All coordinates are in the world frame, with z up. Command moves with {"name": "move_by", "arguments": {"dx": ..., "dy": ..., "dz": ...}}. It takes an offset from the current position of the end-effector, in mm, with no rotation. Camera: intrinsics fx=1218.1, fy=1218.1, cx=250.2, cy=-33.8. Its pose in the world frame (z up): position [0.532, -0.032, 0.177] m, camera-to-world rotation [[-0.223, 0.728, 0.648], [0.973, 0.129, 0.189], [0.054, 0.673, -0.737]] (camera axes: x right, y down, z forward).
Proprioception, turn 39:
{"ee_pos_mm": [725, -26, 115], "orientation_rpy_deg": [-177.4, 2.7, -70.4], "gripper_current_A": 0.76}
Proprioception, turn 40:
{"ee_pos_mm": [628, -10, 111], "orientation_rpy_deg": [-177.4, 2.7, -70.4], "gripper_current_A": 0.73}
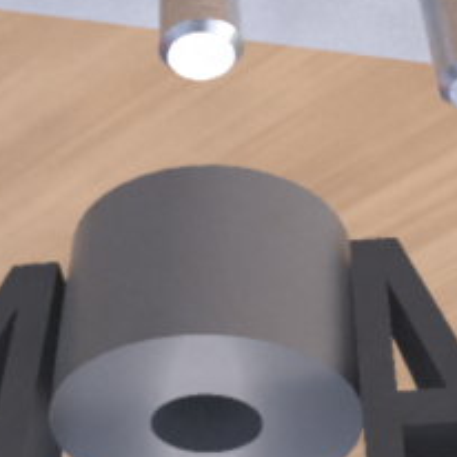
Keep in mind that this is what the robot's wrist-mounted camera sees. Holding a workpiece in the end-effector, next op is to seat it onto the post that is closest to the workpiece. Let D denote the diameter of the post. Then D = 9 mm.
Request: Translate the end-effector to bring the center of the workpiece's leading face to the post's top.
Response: {"name": "move_by", "arguments": {"dx": -7, "dy": -2, "dz": -19}}
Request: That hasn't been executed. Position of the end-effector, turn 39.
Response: [725, -26, 115]
